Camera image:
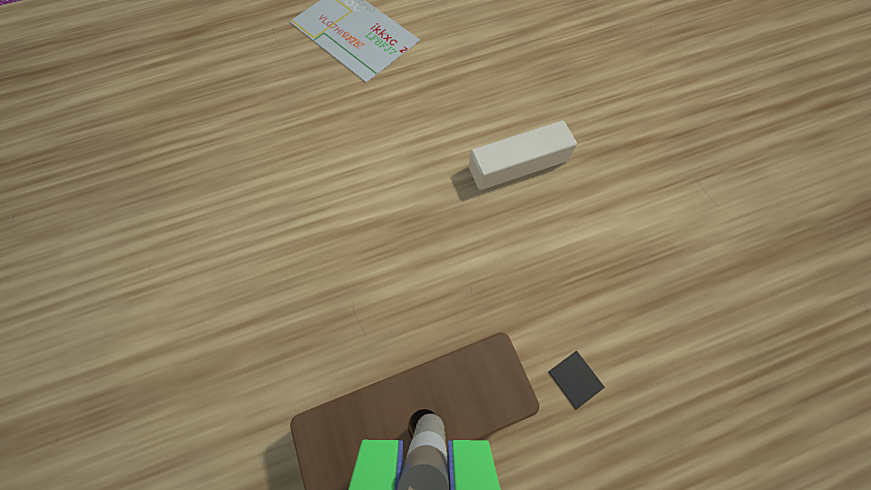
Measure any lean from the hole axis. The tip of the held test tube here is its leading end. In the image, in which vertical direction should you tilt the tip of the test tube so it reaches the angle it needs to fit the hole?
Down
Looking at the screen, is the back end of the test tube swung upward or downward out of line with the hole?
downward
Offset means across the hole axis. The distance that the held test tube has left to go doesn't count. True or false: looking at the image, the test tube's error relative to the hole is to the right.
True
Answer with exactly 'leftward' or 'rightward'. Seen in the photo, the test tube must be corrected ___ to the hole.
leftward
